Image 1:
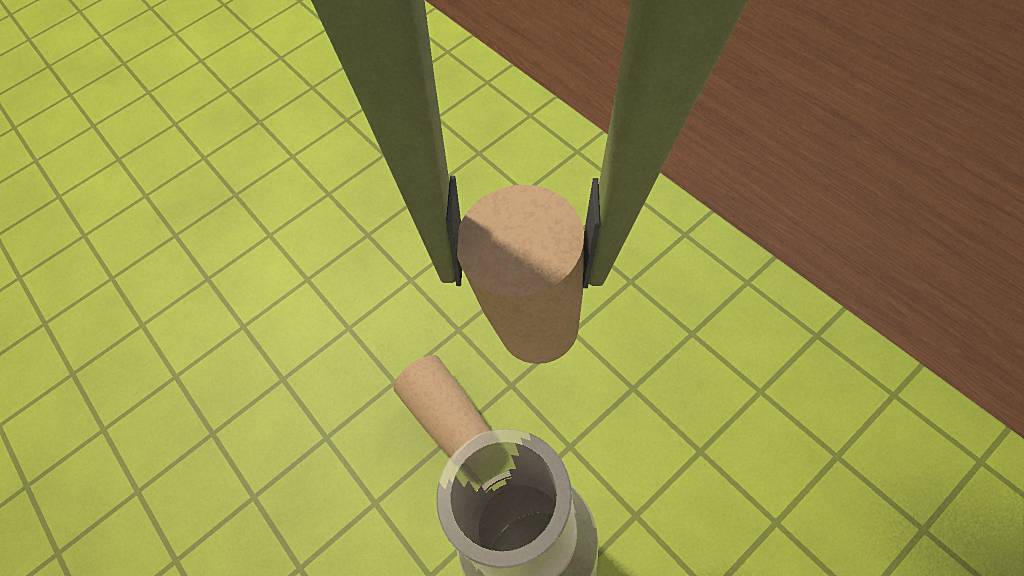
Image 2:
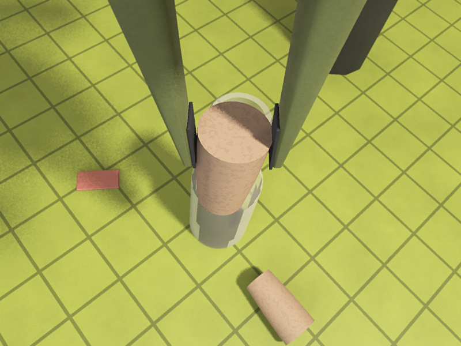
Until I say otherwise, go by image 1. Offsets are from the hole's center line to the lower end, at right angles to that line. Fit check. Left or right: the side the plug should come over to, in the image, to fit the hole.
Left
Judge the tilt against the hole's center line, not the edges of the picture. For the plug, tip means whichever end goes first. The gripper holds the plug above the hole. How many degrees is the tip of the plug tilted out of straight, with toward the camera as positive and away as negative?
-3°
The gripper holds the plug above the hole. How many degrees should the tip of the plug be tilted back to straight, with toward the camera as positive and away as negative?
+3°
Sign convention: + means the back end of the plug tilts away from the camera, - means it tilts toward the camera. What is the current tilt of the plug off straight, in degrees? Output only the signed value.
-3
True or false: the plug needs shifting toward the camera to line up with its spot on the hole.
True
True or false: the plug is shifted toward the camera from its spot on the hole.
False
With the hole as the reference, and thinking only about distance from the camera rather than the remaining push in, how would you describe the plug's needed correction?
Closer to the camera
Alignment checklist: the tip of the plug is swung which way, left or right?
right
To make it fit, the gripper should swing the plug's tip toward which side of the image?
Left
